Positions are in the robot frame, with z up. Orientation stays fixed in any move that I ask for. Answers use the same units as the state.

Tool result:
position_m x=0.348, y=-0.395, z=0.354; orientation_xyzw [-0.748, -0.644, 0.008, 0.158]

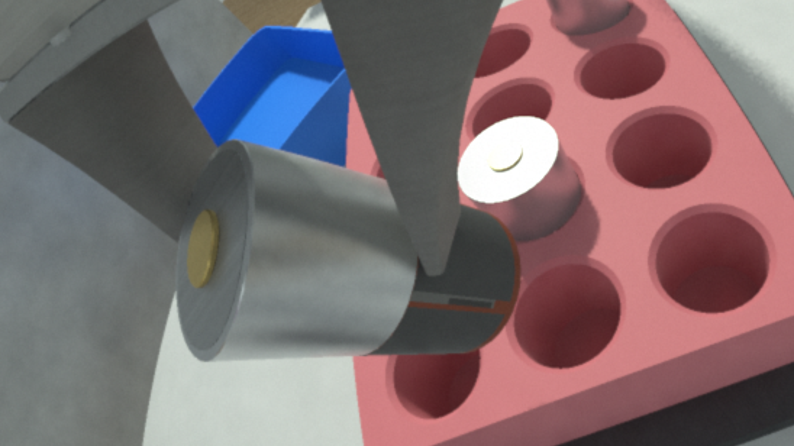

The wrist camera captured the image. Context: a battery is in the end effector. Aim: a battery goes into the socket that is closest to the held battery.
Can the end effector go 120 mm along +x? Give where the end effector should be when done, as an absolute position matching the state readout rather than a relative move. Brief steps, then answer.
Now at x=0.348, y=-0.395, z=0.354
Move by x=0.120, y=0.000, z=0.000
x: 0.348 + 0.120 = 0.468
y: -0.395 + 0.000 = -0.395
z: 0.354 + 0.000 = 0.354
Final answer: x=0.468, y=-0.395, z=0.354
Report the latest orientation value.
[-0.748, -0.644, 0.008, 0.158]
